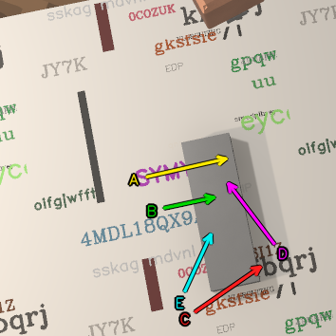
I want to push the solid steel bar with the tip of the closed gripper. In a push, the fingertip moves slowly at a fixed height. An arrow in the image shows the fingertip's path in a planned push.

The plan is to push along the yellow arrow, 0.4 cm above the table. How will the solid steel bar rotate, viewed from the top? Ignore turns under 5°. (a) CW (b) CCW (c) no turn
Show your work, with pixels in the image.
The push goes from [147, 176] to [225, 158].
In the image, it goes mostly right.
The center of mass is at [220, 212].
The push's line passes above the center of mass.
Pushing right, above the center of mass, turns it clockwise.
Answer: a
